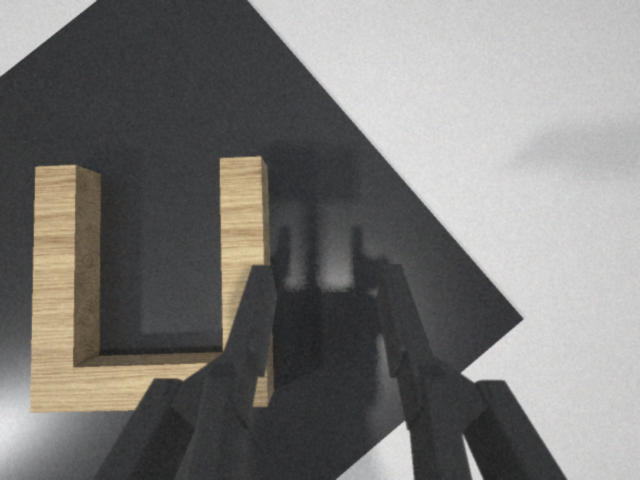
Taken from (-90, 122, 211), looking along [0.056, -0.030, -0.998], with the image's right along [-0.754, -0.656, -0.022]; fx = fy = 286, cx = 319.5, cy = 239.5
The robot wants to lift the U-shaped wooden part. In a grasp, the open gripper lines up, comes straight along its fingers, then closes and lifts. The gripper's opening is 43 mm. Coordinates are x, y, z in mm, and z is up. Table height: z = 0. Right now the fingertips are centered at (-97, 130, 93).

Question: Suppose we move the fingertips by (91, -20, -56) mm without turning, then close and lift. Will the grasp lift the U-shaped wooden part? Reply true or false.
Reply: false
